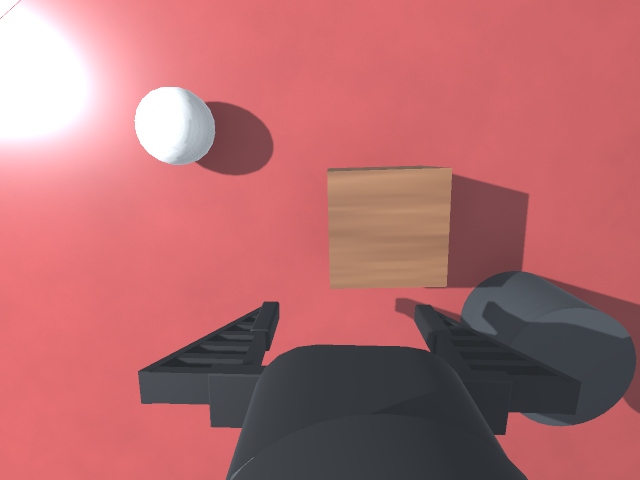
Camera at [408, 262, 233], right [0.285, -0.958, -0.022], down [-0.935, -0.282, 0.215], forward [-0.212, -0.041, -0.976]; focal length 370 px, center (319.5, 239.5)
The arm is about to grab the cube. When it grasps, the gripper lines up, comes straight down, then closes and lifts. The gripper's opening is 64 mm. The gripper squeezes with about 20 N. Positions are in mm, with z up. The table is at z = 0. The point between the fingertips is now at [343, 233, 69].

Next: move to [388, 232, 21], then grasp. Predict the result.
A finger hits the cube on the way in.

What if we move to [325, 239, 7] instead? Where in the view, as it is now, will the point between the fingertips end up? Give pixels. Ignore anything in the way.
[324, 295]

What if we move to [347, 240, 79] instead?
[335, 308]

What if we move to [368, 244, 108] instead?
[345, 284]

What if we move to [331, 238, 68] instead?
[330, 329]
